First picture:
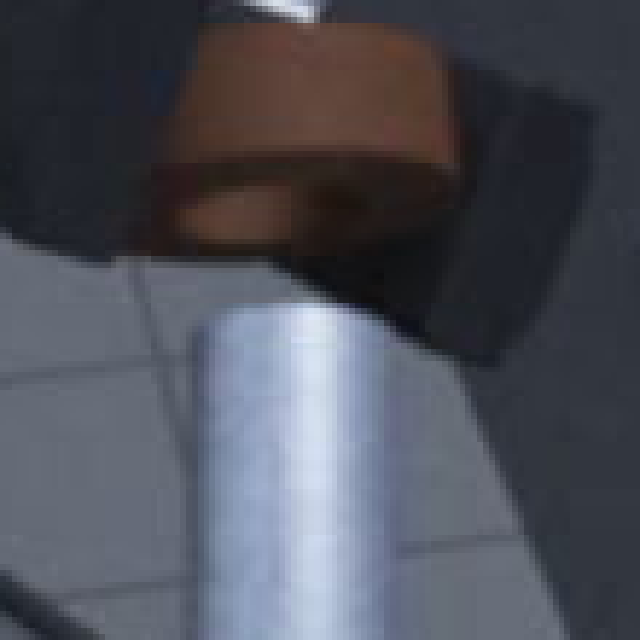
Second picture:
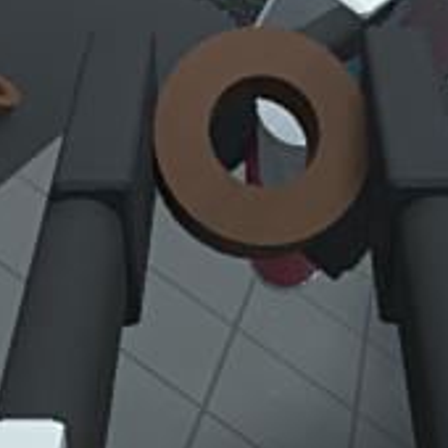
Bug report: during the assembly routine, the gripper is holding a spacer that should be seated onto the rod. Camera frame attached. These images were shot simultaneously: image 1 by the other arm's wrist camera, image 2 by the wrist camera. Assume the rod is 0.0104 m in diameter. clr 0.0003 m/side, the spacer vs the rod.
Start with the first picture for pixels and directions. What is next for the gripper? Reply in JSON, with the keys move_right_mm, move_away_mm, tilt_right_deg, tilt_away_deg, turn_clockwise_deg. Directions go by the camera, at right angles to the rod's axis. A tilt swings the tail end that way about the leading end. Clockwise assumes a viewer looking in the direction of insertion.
{"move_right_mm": 1.2, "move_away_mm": -10.2, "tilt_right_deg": 6, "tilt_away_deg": 5, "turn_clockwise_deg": 0}
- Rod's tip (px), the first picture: (292, 340)
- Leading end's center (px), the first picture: (270, 214)
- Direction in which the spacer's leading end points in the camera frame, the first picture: [0.10, 0.97, -0.21]
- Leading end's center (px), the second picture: (254, 150)
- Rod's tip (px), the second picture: (301, 100)
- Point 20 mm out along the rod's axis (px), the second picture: (309, 37)
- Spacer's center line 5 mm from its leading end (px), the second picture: (261, 136)
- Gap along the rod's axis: 10.9 mm
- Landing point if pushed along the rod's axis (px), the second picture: (255, 177)
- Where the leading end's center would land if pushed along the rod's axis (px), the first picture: (269, 398)
